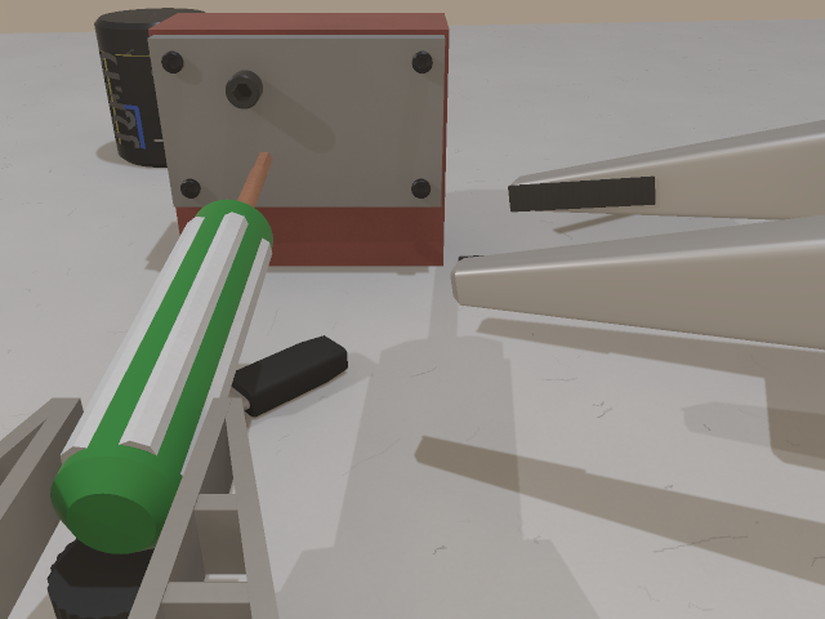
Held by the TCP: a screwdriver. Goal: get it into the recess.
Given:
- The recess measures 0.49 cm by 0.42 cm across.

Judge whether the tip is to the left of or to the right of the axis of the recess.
right
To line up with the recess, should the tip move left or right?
left
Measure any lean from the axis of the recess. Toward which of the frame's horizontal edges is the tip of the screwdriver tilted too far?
Toward the top edge
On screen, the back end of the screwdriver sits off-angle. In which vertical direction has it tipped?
Down
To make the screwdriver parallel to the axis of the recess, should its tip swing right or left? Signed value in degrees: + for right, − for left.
0
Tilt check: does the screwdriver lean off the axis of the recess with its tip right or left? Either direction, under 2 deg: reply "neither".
neither
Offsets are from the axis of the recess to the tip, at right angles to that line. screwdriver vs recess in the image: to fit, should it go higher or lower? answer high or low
high
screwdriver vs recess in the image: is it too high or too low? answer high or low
low
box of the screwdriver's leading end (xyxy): [257, 151, 272, 165]
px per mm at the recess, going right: 4.1
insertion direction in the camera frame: [0.00, -0.48, 0.88]
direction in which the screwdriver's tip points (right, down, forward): [0.00, -0.53, 0.85]
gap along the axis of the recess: 1.3 mm
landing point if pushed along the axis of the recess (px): [266, 156]
